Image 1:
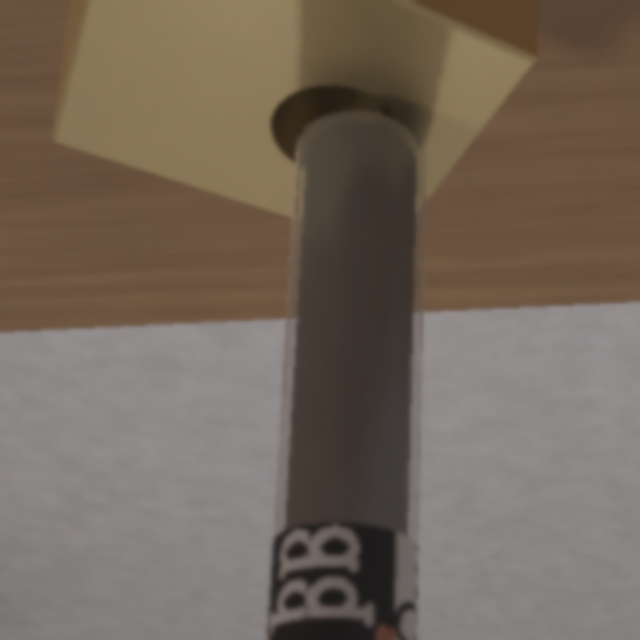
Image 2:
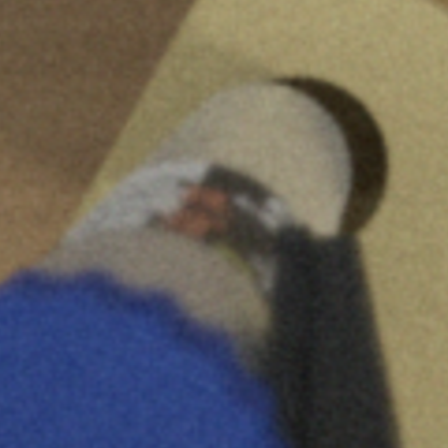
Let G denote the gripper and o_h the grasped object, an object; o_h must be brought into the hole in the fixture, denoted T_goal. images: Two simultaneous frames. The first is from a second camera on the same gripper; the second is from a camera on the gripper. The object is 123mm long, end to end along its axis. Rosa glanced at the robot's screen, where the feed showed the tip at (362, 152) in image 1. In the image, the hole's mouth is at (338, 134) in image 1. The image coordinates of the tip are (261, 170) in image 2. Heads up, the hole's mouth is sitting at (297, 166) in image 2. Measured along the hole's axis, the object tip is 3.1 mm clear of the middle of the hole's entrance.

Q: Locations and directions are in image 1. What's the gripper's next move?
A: Move the object 3.6 mm left and 0.6 mm farther from the camera. Then slide it straight in.
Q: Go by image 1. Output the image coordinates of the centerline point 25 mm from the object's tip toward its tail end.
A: (356, 303)
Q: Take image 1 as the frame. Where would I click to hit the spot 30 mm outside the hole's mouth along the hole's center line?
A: (329, 315)
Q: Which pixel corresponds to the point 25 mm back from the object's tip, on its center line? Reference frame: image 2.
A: (238, 208)
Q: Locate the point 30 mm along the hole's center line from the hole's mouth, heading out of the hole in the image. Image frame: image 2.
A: (275, 211)
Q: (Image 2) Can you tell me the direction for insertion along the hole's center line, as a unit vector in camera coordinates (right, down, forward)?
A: [0.00, -0.04, 1.00]
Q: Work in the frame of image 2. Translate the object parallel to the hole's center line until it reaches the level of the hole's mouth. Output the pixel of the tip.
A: (263, 166)
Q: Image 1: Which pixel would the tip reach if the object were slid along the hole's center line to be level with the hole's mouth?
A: (363, 134)
